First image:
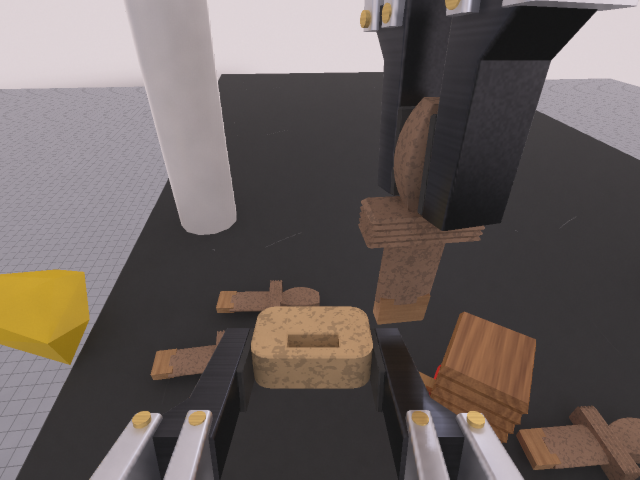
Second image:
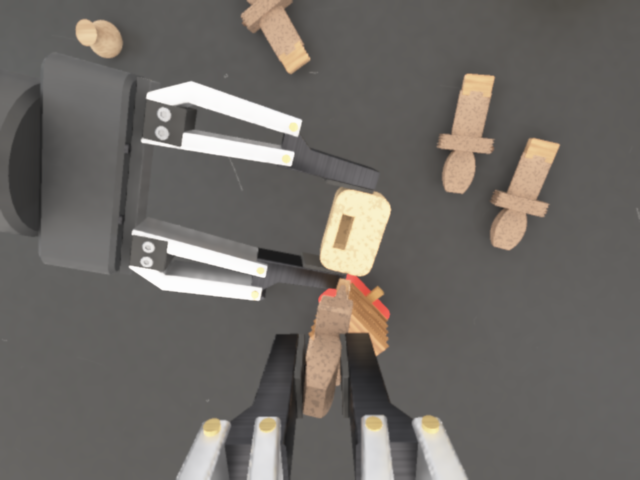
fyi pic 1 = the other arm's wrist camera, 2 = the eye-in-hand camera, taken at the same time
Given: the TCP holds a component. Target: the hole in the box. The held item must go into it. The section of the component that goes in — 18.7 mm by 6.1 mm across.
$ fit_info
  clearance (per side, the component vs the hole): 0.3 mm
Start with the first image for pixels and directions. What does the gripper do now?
Swing the component's rear end 3° to the left and 9° away from the viewer, pivoting on its tip. Twist it 8° clockwise, as seen from its rear end. Shift the component 32 mm to the left and 14 mm toward the viewer. Then guide it straight in.
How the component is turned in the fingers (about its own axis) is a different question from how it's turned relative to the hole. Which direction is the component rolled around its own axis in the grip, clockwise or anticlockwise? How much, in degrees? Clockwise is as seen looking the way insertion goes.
clockwise, 8°
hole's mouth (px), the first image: [313, 339]
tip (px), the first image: [397, 316]
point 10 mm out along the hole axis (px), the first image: [312, 318]
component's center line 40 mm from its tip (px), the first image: [417, 234]
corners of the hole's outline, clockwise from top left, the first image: [288, 333], [338, 333], [339, 346], [286, 346]
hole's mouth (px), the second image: [343, 232]
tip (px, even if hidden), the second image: [343, 294]
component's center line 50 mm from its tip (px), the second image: [329, 346]
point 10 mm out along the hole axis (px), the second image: [344, 238]
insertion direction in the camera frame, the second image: [0.01, -0.31, 0.95]
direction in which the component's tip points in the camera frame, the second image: [0.18, -0.29, 0.94]
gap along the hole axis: 3 mm
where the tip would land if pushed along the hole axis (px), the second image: [342, 291]
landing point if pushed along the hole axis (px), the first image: [396, 323]
